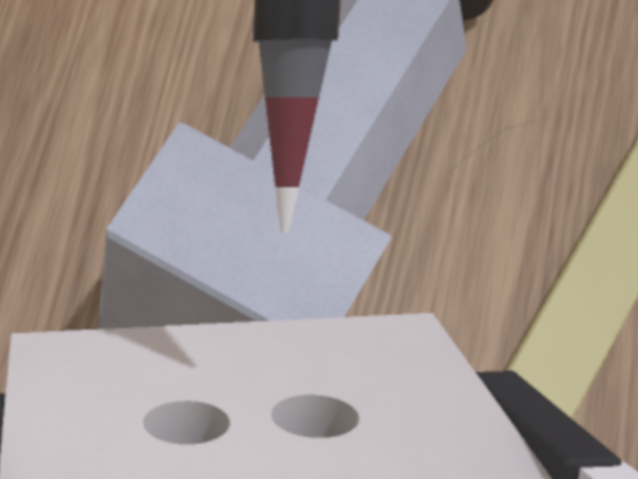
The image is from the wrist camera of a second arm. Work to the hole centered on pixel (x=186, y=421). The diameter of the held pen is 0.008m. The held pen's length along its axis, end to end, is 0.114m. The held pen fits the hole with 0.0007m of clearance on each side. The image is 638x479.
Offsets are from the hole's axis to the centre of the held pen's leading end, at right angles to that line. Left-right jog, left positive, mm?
9.4 mm

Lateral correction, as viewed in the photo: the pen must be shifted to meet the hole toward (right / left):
Left

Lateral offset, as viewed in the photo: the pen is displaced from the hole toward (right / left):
Right

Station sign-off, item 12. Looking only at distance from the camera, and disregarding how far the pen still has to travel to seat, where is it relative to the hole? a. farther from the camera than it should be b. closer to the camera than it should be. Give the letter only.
a

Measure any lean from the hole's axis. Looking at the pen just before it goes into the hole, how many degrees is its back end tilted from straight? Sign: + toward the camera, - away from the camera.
-14°

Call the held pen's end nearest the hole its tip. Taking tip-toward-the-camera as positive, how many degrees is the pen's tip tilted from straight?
14 degrees

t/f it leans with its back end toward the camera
false
